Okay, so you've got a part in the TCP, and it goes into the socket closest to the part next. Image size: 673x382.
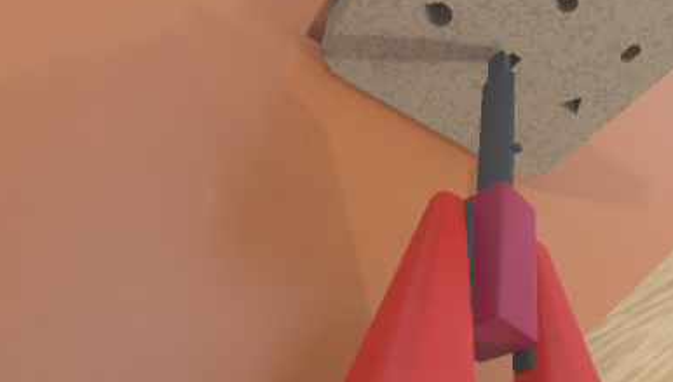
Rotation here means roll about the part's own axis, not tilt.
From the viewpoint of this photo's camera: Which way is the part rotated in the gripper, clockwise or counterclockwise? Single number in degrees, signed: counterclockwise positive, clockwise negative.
-12
